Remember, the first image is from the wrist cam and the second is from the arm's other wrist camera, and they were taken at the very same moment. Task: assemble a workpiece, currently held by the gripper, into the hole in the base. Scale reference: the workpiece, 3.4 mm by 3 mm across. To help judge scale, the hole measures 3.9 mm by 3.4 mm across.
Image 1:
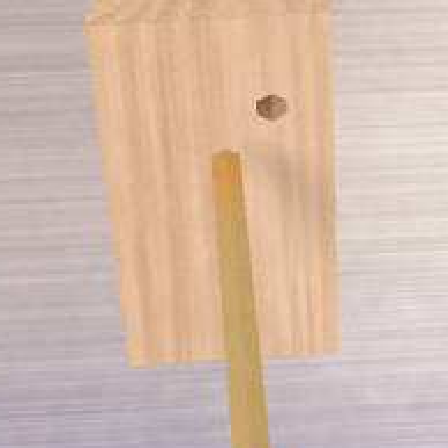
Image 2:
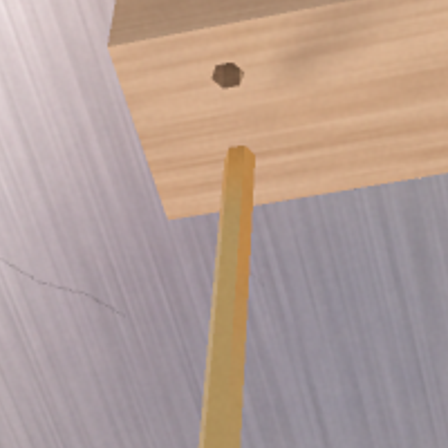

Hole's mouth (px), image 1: (271, 107)
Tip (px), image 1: (225, 160)
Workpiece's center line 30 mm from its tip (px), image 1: (248, 421)
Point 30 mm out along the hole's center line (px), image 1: (281, 346)
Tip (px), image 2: (239, 156)
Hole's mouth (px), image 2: (227, 75)
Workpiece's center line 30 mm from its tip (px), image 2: (222, 396)
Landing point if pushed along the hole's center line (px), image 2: (240, 109)
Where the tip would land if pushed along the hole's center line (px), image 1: (226, 111)

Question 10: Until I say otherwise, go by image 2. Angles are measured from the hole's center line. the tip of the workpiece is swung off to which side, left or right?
right

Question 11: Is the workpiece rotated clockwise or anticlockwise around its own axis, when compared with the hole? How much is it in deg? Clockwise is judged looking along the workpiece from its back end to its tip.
Clockwise, 2°

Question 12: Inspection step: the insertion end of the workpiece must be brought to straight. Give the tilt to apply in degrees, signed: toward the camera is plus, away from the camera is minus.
4°

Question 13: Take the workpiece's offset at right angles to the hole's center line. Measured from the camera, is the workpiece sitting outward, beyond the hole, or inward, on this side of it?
Outward

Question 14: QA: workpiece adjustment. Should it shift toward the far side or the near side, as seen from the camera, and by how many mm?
Near side, 5 mm

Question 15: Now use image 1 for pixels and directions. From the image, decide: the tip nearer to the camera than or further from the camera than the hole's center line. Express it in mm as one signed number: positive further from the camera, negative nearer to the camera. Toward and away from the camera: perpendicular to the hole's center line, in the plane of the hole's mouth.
0
